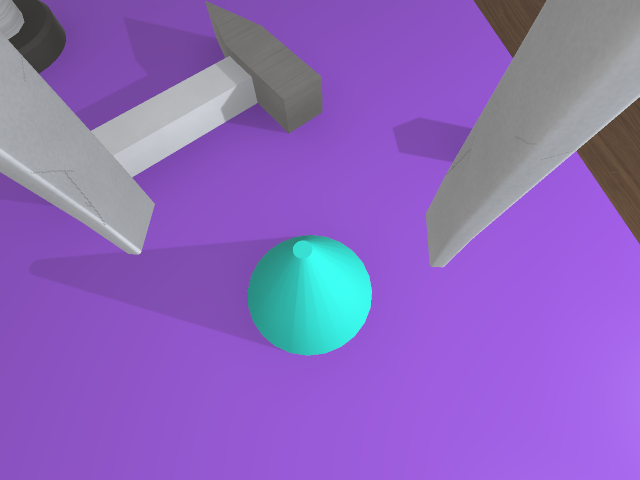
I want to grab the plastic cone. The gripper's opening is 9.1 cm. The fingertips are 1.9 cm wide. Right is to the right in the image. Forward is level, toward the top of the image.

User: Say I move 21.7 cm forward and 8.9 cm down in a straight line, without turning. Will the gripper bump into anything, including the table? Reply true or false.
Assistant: true
